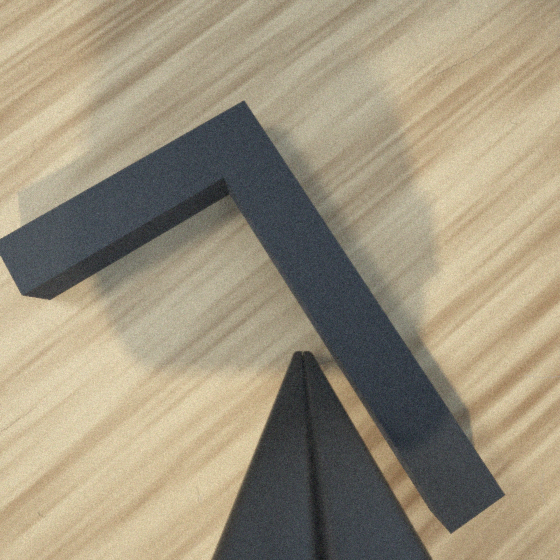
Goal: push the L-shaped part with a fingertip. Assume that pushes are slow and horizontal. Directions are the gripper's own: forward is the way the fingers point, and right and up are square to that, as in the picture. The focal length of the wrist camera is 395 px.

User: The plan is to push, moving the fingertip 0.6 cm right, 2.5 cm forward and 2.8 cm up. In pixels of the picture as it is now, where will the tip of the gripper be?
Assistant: (319, 244)

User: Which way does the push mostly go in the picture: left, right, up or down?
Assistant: up

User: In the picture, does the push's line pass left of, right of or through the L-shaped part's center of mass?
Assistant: Right of it

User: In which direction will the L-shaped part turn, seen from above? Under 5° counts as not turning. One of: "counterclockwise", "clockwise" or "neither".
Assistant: counterclockwise
